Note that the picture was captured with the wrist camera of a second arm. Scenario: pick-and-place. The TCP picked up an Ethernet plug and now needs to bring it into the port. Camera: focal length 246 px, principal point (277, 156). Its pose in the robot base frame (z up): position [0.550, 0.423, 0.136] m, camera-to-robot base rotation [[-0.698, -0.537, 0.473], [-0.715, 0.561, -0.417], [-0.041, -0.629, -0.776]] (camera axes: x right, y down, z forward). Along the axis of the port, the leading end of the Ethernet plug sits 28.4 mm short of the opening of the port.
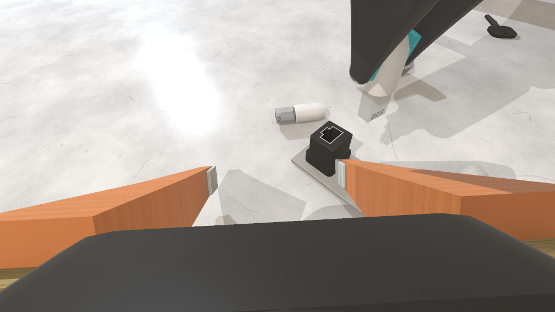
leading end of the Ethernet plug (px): (371, 114)
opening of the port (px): (331, 134)
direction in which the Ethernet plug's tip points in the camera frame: [0.07, 0.64, 0.76]
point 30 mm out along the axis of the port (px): (339, 94)
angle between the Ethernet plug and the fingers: 14°
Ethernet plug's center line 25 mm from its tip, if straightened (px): (386, 67)
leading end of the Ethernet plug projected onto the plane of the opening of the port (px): (358, 152)

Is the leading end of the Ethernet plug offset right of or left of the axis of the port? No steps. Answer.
right

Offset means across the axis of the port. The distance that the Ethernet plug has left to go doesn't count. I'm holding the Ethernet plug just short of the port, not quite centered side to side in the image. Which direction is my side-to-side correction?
Leftward.

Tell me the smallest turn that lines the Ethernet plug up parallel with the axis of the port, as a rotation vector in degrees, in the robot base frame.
[0, -2, 0]

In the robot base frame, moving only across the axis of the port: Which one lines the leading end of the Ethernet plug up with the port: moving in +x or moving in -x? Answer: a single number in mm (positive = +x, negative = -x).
+20

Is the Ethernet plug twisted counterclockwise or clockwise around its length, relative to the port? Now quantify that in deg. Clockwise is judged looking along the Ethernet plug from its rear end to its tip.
clockwise, 13°

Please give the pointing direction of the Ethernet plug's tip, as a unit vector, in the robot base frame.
[-0.03, -0.01, -1.00]

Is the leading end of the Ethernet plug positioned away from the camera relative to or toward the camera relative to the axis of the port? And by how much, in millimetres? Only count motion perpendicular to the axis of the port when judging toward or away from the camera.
toward, 9 mm

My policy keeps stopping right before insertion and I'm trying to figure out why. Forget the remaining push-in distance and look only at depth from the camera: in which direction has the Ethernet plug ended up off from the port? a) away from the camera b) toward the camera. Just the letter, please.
b
